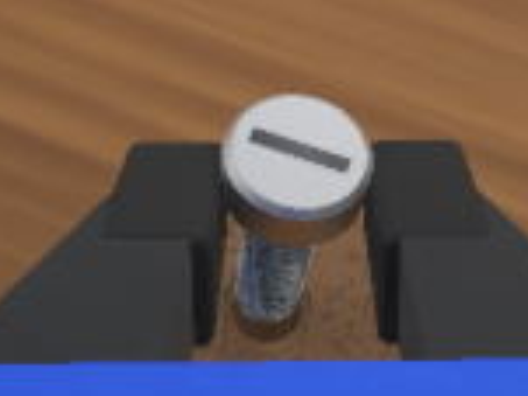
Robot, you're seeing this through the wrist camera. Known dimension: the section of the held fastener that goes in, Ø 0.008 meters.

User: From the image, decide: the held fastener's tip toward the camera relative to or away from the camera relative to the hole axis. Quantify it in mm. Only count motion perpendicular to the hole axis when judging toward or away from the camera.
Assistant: 0.1 mm toward
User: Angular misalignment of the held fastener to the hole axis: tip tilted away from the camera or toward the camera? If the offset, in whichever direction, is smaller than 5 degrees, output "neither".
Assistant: Toward
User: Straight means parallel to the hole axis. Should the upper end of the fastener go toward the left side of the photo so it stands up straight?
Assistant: Yes
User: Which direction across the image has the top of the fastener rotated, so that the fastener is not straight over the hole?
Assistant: Right
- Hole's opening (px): (267, 305)
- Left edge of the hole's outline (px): (232, 305)
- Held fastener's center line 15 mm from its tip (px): (282, 223)
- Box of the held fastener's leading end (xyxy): [234, 263, 298, 322]
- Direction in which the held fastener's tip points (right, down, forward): [-0.15, 0.68, 0.72]
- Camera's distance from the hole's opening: 14.5 cm
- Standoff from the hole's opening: 4.7 mm
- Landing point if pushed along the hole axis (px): (266, 306)
